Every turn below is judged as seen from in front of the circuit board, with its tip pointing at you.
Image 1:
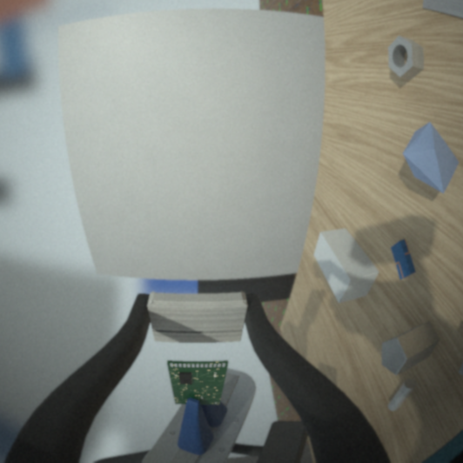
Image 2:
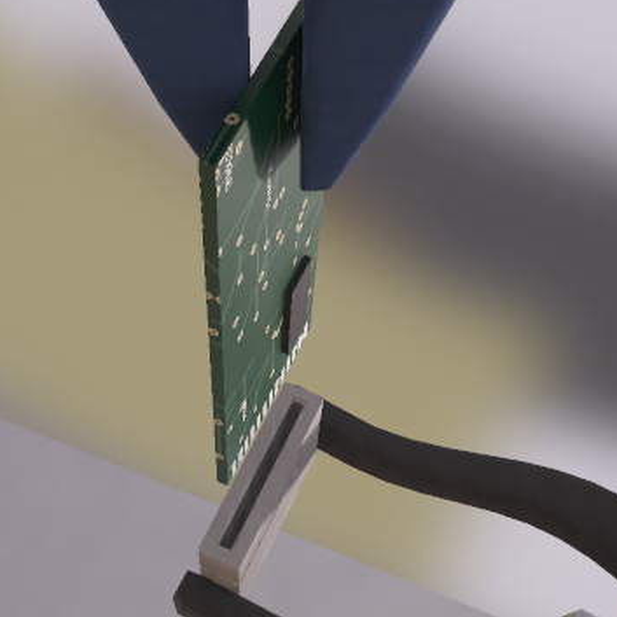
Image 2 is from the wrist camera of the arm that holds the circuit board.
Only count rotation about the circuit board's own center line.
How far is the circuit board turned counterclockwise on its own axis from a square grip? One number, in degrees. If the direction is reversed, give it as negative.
25
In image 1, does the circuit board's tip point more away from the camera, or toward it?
toward
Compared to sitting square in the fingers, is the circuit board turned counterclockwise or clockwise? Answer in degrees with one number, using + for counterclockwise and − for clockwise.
25
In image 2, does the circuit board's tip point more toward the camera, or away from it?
away
